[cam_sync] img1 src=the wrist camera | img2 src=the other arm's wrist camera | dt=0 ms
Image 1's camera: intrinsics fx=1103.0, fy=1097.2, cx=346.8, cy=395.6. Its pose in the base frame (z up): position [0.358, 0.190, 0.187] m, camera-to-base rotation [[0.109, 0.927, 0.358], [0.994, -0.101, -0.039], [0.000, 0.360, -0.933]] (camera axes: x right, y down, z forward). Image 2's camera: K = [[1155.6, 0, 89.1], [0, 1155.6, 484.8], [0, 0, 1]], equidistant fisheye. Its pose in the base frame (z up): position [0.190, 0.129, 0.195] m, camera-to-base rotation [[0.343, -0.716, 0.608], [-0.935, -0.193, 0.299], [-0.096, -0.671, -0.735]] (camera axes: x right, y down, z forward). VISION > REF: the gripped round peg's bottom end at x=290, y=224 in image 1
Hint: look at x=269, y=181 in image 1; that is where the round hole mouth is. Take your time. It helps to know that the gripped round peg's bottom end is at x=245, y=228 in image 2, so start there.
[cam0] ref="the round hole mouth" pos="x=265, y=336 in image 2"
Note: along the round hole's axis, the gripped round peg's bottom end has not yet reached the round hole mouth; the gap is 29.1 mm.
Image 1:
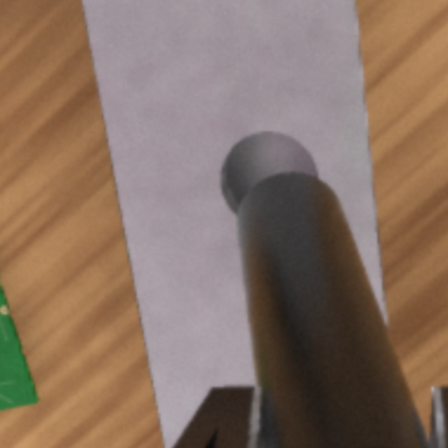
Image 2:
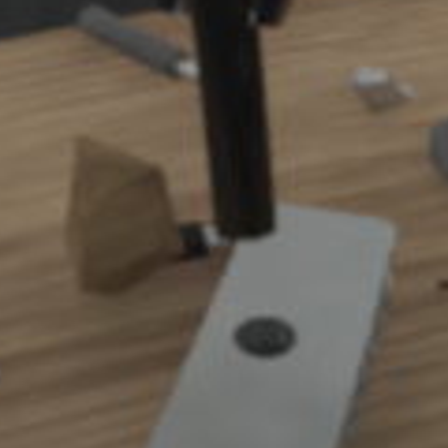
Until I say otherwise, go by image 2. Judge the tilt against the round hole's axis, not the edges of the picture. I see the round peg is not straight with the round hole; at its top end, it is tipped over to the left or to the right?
It is tipped to the left.

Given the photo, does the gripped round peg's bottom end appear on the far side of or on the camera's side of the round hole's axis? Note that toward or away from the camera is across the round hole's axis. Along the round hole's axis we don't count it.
Far side

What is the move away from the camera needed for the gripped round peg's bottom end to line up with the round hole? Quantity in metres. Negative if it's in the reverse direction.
-0.0017

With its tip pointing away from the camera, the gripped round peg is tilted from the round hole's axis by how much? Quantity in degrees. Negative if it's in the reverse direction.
-11.0

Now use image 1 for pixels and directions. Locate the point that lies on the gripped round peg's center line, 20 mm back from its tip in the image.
x=307, y=290

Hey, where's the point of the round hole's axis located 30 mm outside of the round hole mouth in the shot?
x=253, y=224

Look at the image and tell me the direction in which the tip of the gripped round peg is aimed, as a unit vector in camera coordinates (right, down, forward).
[-0.13, -0.50, 0.86]

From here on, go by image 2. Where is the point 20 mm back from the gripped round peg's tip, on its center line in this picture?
x=237, y=140

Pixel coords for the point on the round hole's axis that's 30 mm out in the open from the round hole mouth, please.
x=265, y=229

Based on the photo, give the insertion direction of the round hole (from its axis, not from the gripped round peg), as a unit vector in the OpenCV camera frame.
[0.10, 0.67, 0.74]

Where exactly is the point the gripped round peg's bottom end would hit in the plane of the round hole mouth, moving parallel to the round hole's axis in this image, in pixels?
x=246, y=332

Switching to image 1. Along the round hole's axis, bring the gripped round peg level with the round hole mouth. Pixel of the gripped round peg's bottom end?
x=300, y=182
